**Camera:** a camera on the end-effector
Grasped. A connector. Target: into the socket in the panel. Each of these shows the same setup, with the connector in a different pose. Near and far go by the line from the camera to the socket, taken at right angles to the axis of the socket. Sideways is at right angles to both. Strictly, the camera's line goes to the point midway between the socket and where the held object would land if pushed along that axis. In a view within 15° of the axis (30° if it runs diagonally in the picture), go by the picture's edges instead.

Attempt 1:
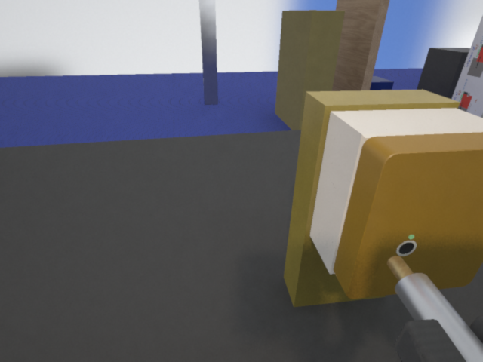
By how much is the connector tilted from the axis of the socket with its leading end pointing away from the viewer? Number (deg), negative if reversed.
-1
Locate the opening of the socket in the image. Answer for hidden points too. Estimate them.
[406, 248]
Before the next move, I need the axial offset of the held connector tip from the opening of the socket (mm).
4.5 mm

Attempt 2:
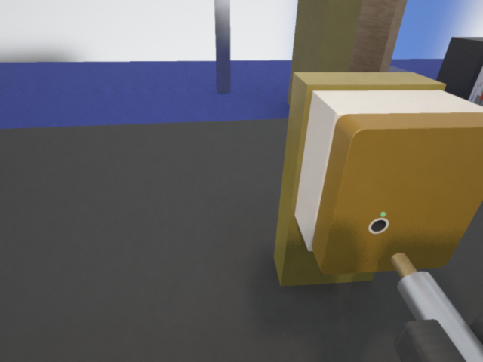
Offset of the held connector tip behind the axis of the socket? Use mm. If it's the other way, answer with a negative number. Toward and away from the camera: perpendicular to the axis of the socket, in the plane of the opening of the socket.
4.4
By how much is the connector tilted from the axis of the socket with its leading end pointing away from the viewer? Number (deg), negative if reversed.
-2
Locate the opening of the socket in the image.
[378, 225]
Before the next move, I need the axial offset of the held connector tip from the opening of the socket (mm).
12.1 mm

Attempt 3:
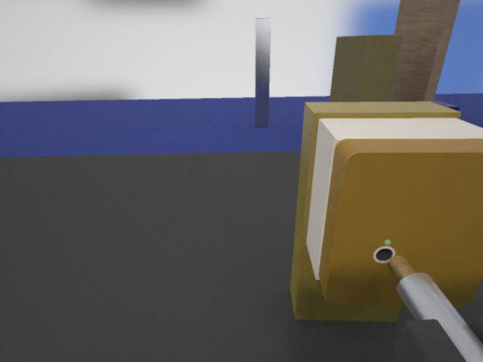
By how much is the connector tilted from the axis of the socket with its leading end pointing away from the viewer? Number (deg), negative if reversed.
-10
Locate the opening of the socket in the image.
[384, 254]
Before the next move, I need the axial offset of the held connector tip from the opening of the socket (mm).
2.2 mm

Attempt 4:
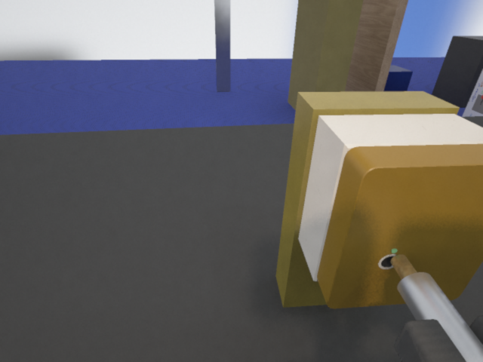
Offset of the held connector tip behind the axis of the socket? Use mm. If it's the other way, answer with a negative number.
-0.1
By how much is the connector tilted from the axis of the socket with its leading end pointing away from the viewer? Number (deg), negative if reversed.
0
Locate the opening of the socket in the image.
[389, 261]
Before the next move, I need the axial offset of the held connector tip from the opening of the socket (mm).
0.2 mm

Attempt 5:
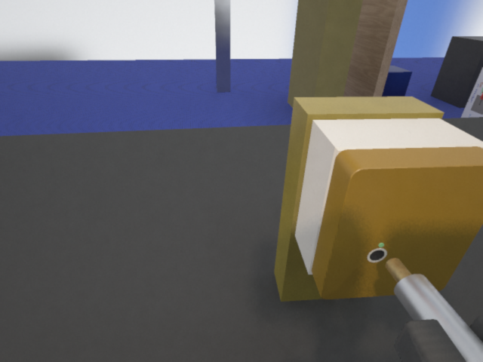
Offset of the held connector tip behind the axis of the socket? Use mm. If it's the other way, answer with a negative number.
-4.0
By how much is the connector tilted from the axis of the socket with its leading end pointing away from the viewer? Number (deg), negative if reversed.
1
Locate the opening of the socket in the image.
[377, 255]
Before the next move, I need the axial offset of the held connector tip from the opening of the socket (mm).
8.0 mm

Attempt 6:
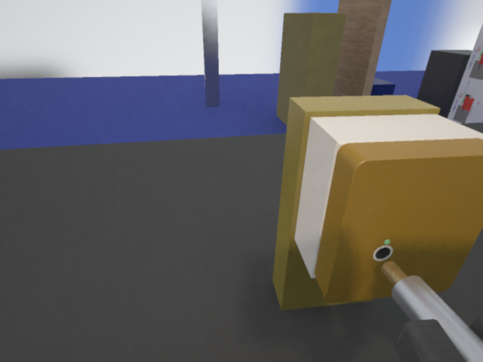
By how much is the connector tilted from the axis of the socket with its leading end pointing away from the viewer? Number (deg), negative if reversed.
1
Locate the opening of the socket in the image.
[382, 253]
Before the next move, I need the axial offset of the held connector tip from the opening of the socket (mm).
5.7 mm

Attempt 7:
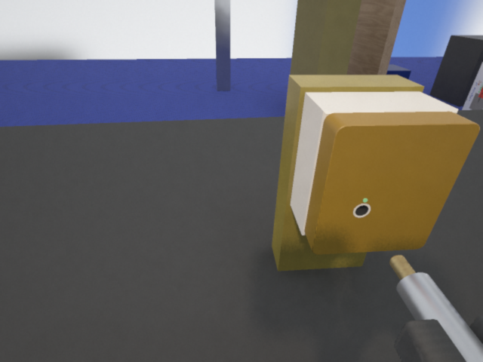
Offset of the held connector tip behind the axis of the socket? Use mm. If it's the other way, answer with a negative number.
0.0
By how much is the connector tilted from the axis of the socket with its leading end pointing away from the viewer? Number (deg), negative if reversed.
0
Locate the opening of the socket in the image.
[361, 210]
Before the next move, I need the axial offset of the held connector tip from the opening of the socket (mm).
28.4 mm

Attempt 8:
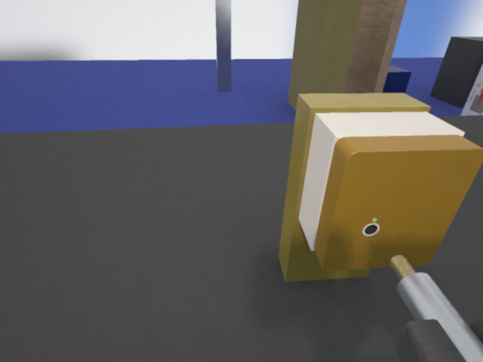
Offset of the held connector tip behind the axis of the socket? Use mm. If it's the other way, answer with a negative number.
-11.3
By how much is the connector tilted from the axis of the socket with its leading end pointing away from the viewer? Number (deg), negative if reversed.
0
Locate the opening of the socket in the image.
[371, 229]
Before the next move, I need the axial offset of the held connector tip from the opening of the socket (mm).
26.4 mm
